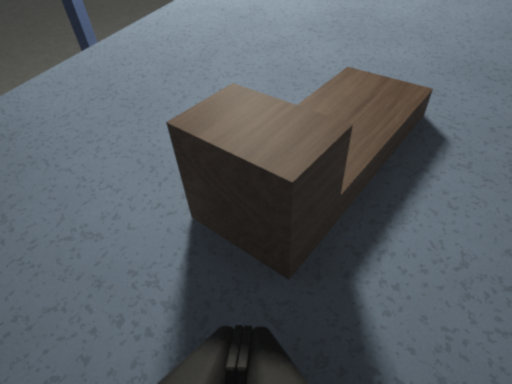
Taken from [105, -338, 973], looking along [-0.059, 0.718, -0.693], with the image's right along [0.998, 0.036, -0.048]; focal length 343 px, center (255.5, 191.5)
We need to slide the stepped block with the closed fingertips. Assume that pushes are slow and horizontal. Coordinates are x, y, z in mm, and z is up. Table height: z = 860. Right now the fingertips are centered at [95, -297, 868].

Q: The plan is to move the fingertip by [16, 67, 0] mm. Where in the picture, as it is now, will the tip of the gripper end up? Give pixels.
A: [289, 192]

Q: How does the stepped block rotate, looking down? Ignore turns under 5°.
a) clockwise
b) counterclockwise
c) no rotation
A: c
